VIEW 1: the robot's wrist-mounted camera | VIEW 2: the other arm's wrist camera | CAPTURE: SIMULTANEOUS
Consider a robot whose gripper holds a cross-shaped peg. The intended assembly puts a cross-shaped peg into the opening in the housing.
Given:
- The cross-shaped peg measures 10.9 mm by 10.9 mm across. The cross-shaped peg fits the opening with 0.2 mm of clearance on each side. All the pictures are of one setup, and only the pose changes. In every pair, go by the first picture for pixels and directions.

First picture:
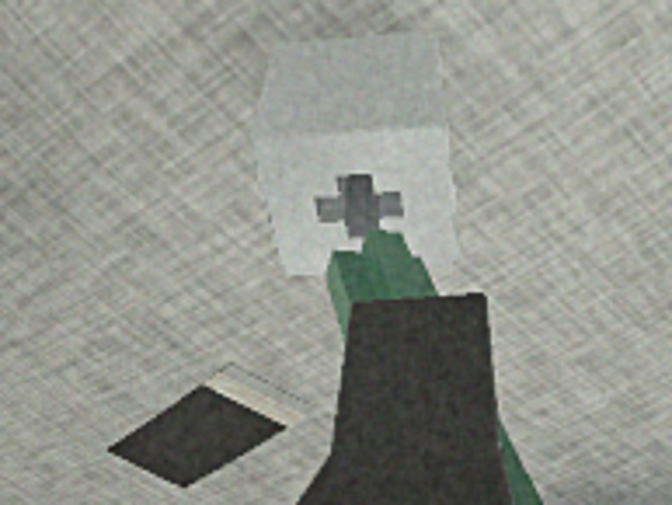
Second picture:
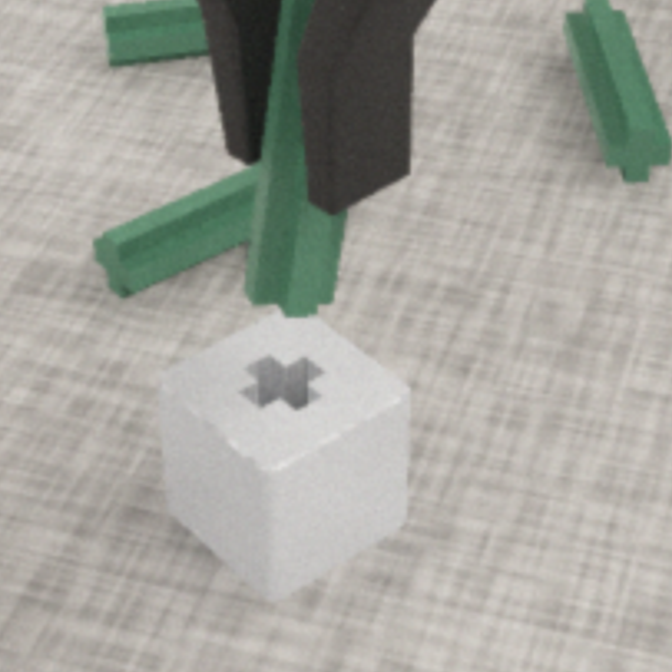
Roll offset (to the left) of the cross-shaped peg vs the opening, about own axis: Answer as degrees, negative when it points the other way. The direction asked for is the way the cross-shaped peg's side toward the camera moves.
-22.5

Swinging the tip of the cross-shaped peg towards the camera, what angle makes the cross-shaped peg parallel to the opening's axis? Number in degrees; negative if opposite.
6.0

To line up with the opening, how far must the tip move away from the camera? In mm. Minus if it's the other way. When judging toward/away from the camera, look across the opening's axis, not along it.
1.3

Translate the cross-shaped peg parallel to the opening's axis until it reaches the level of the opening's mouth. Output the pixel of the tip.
(373, 200)

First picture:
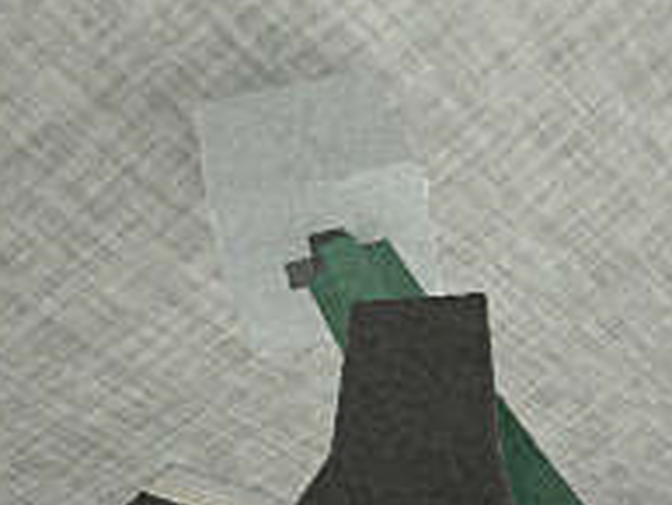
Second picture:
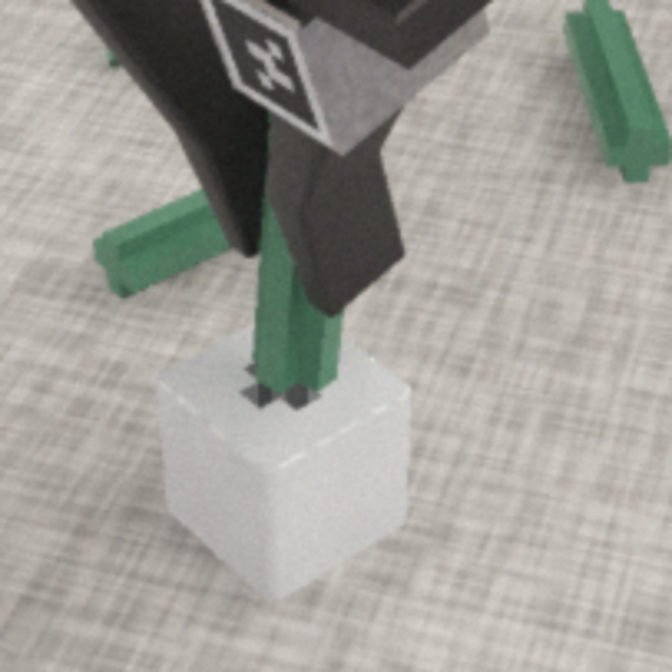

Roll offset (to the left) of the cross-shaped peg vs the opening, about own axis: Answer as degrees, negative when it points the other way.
13.7

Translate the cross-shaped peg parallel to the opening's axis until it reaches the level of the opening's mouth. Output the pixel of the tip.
(349, 263)

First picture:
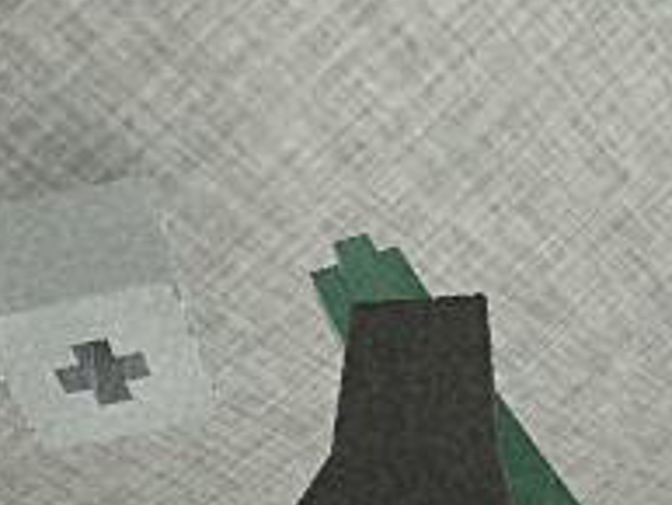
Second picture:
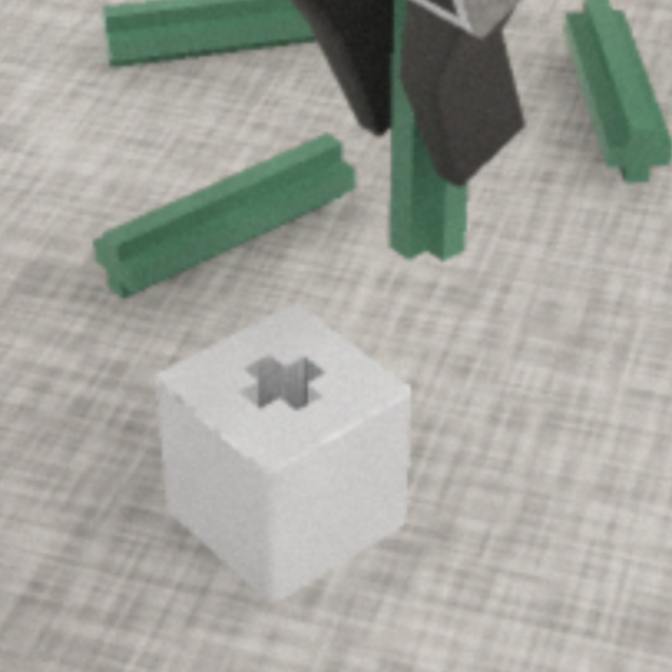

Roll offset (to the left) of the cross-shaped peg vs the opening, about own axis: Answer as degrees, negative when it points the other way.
0.0

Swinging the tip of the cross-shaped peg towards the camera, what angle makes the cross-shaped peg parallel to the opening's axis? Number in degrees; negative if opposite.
0.0

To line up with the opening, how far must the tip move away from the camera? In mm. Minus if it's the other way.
8.7

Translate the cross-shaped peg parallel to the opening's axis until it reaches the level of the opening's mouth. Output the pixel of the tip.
(348, 258)

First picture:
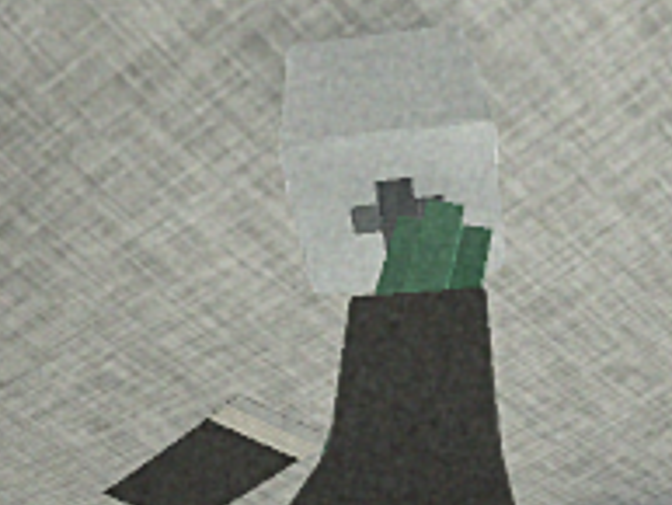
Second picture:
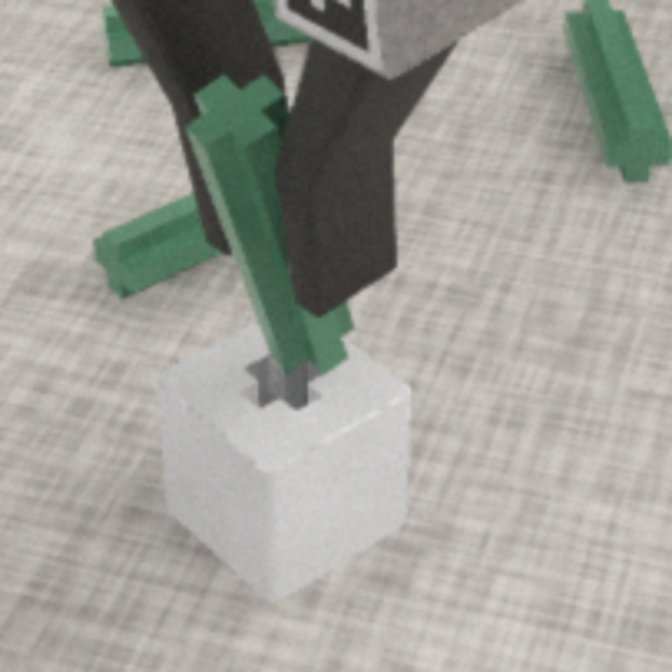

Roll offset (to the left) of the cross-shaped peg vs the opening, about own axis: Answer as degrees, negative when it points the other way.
-6.9

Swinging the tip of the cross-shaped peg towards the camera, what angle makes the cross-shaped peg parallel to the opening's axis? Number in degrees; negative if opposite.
-4.3

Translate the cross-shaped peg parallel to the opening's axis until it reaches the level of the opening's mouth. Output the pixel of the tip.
(440, 211)
